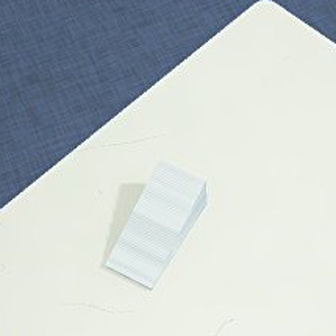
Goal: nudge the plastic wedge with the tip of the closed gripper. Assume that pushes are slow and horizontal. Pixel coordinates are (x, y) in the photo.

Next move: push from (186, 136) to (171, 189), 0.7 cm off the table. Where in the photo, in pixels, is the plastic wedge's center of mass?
(163, 216)

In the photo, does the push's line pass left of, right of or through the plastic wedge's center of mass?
Through it

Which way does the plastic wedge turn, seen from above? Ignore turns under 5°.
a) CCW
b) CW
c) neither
c
